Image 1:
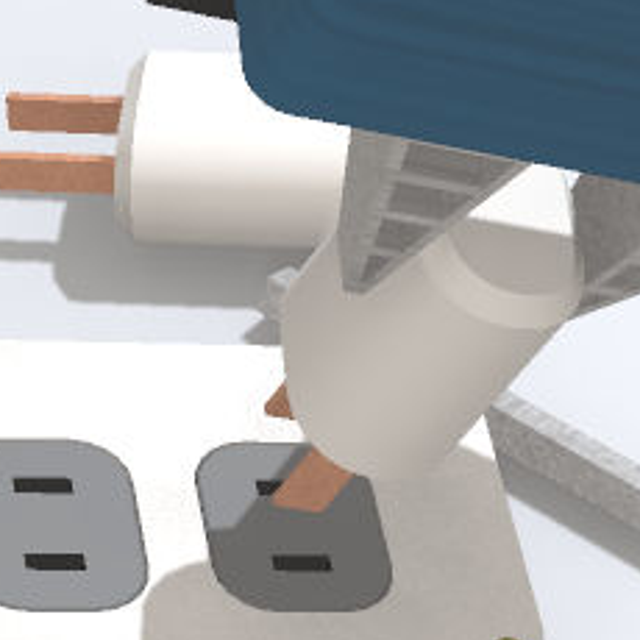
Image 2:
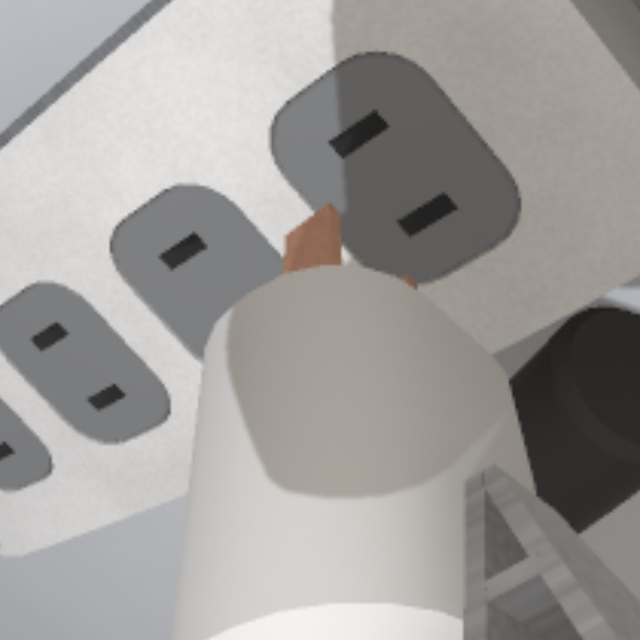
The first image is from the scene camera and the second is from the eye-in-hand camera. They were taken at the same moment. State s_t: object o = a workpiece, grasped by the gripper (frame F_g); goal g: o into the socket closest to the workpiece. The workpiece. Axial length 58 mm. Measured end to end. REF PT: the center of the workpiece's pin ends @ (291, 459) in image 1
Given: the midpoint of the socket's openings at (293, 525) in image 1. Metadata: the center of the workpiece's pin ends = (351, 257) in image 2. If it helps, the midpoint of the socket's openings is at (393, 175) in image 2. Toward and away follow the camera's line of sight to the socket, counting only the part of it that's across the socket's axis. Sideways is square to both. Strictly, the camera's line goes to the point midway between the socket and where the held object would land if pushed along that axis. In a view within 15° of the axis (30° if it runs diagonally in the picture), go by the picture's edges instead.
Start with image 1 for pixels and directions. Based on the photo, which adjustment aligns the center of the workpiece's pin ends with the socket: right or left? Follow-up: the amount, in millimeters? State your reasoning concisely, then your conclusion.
Tip at (291, 459), socket at (293, 525)
Gap along the axis ≈ 13.1 mm
Pushed straight in, it lands at (269, 534)
Its miss has a component of 20.1 px left
Scale that way ≈ 7.99 px/mm
Offset = 20.1 / 7.99 = 2.5 mm
Final answer: right, 2.5 mm

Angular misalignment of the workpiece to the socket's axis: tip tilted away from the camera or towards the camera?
away

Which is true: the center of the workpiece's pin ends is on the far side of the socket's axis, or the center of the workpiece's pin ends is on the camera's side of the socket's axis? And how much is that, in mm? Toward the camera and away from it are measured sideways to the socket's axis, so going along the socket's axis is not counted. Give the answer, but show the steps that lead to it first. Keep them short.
Image 1: tip at (291, 459), socket at (293, 525)
Image 2: tip at (351, 257), socket at (393, 175)
Let g be the gap along the axis, d the offset away from image 1's camera, and s the offset to the right in image 1
s ≈ -2.5 mm
In image 1 it looks 7.5 mm out along the axis: 0.71 g + 0.7 d = 7.5
In image 2 it looks 9.9 mm out along the axis: 0.52 g - 0.64 d - 0.56 s = 9.9
Solving: g = 13.1 mm, d = -2.6 mm
Final answer: camera's side, 2.6 mm
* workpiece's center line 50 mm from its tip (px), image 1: (475, 240)
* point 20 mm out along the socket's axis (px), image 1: (326, 411)
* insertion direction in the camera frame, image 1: [-0.23, 0.81, 0.54]
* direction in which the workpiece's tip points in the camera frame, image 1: [-0.46, 0.63, 0.63]
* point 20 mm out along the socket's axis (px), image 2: (347, 268)
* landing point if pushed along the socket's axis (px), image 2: (380, 198)

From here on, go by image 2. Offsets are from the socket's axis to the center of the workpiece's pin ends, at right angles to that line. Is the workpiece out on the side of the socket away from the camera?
Yes

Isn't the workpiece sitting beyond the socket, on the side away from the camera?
Yes
